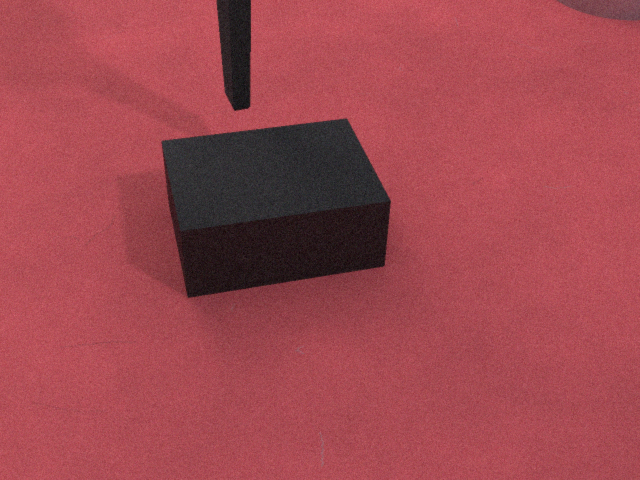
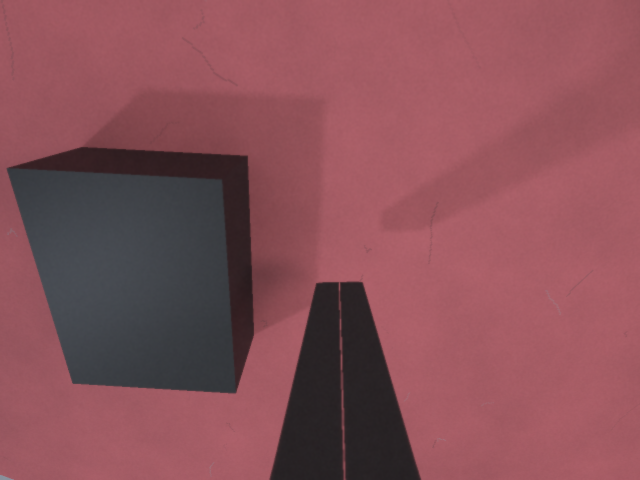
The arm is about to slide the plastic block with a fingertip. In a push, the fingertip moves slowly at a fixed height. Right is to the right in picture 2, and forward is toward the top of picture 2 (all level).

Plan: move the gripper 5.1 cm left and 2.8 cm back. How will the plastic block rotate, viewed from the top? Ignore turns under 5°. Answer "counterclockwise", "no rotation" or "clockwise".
clockwise

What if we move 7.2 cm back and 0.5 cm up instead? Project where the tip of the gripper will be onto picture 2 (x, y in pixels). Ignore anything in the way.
(335, 476)

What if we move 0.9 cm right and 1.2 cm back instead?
(369, 324)
